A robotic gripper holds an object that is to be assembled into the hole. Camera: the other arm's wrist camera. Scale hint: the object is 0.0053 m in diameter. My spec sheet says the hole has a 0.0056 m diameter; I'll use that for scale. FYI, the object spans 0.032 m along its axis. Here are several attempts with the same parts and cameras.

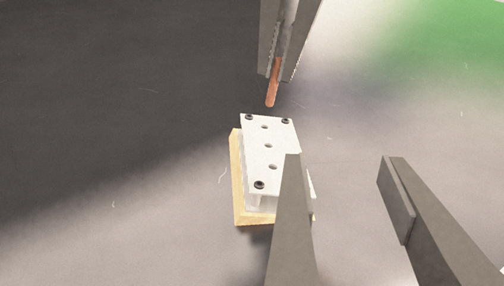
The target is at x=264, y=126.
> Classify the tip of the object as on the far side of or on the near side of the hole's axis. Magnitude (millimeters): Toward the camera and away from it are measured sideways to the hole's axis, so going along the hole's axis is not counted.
Near side, 9 mm
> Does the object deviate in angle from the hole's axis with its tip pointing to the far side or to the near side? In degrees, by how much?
0°
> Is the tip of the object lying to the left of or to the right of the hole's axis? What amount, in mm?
0 mm
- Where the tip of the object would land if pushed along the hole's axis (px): x=262, y=133
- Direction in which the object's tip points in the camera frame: [-0.17, 0.82, 0.55]

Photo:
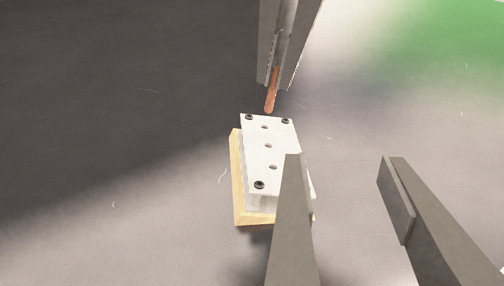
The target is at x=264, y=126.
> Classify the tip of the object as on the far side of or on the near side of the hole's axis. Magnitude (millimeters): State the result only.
0 mm
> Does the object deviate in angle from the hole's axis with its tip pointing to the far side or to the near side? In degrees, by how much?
Far side, 1°
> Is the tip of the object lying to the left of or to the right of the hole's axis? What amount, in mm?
0 mm
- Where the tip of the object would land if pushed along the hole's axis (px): x=264, y=126
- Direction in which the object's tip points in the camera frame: [-0.17, 0.81, 0.56]

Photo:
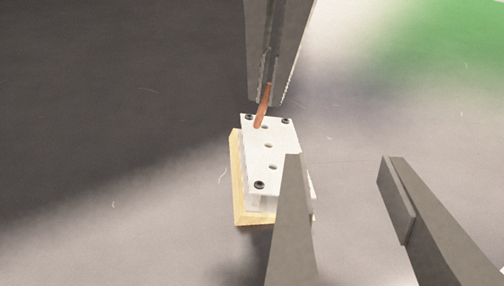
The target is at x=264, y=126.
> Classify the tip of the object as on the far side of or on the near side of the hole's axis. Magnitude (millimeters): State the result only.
Near side, 5 mm
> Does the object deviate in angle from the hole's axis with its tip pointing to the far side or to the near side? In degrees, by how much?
Near side, 9°
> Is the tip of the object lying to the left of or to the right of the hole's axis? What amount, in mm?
Left, 6 mm
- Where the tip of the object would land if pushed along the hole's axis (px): x=255, y=128
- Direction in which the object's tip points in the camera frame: [-0.30, 0.86, 0.42]

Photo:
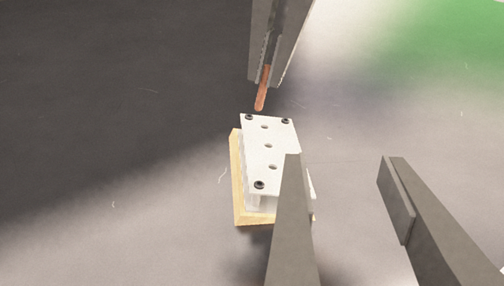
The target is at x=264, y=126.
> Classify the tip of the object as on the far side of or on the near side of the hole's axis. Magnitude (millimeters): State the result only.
Far side, 3 mm
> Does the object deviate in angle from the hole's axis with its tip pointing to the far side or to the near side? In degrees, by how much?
Near side, 1°
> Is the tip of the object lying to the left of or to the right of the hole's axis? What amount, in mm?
Left, 7 mm
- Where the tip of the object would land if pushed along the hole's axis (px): x=255, y=122
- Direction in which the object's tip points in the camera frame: [-0.20, 0.82, 0.53]

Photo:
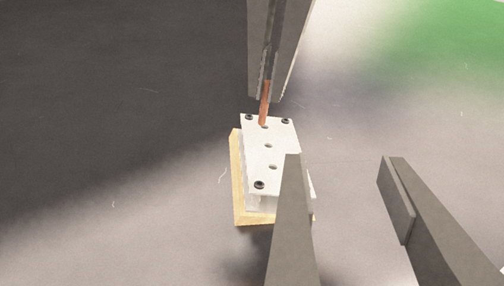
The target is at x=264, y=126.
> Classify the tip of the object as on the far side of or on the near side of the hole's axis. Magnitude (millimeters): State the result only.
Near side, 2 mm
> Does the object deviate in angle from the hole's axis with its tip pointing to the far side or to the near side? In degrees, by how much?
0°
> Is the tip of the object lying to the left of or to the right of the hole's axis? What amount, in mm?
Left, 2 mm
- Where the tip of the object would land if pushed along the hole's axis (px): x=260, y=127
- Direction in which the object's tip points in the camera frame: [-0.13, 0.83, 0.54]

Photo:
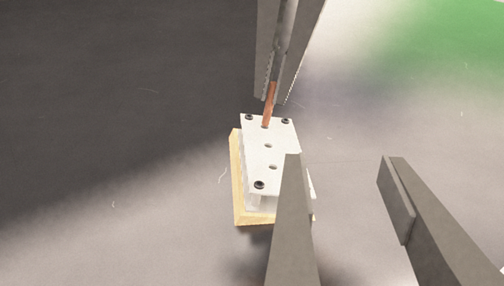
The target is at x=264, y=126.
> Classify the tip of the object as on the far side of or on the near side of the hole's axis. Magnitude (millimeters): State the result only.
0 mm
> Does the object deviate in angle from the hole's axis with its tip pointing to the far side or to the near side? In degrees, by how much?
0°
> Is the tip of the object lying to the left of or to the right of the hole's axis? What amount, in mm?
0 mm
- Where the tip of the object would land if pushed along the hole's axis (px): x=264, y=126
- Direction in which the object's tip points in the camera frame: [-0.17, 0.82, 0.55]

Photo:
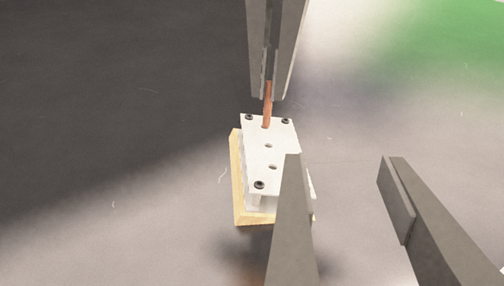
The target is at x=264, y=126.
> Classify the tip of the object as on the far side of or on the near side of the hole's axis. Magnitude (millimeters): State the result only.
Near side, 1 mm
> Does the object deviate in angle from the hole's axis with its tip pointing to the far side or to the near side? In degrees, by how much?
Near side, 9°
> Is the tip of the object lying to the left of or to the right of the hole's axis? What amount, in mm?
Right, 1 mm
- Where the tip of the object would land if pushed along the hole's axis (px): x=265, y=128
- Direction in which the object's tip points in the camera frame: [-0.08, 0.91, 0.41]
